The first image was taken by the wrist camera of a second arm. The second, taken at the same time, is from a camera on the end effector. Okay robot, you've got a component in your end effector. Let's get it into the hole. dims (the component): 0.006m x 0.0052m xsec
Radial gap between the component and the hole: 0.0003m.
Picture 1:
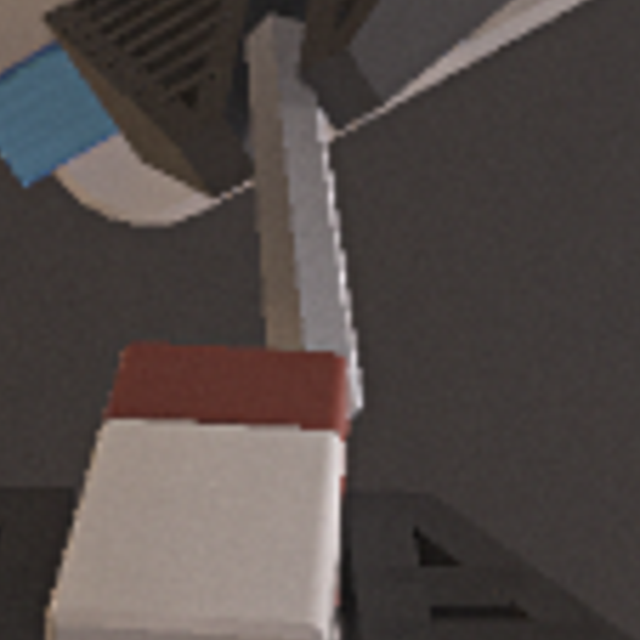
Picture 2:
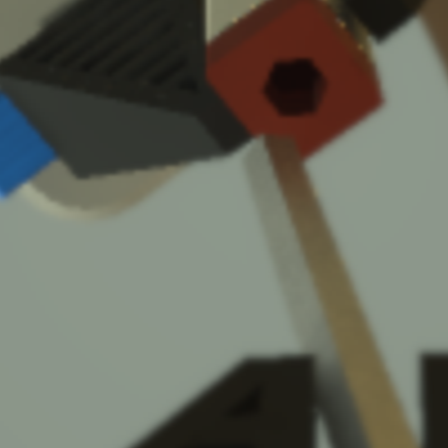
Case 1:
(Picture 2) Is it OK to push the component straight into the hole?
Not yet. Tilt the component's tail end 5 deg left and 3 deg to the far side, pivoting on its tip. Roll it 15 deg counterclockwise, as seen from its tail end. Move the component 3 mm right and 3 mm to the near side. Then slide it straight in.
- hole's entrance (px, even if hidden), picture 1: (234, 454)
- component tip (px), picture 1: (316, 397)
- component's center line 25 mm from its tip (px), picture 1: (298, 227)
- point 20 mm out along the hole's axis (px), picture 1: (261, 299)
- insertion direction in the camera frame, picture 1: [-0.10, 0.37, -0.92]
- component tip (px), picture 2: (272, 160)
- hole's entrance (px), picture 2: (295, 87)
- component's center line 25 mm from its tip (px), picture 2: (308, 260)
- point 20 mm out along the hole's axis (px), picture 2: (304, 165)
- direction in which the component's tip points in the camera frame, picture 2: [-0.13, -0.31, 0.94]
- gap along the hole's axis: 10 mm
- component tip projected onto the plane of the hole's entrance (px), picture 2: (269, 122)
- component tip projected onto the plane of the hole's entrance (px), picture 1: (307, 480)
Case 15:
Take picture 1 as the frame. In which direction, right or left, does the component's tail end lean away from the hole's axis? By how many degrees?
left, 6 deg
